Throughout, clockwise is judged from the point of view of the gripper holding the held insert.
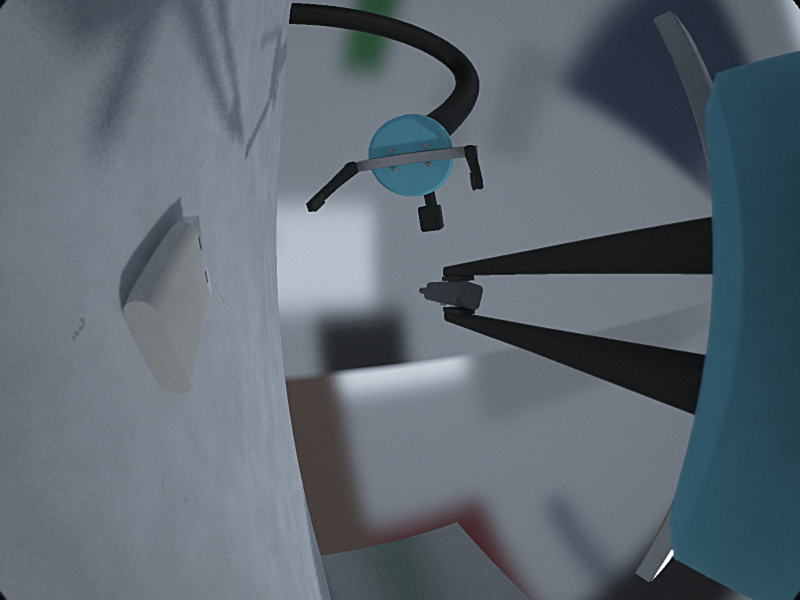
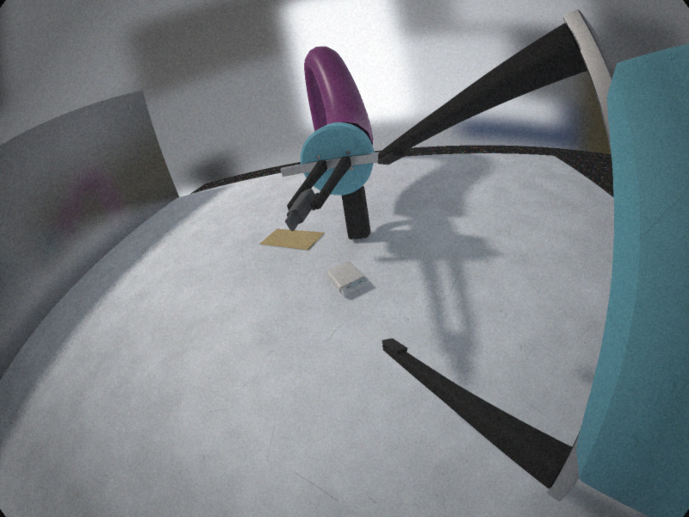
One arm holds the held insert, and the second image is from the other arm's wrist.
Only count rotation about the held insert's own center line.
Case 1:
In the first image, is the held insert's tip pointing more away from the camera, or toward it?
away

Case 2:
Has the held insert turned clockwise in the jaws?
yes
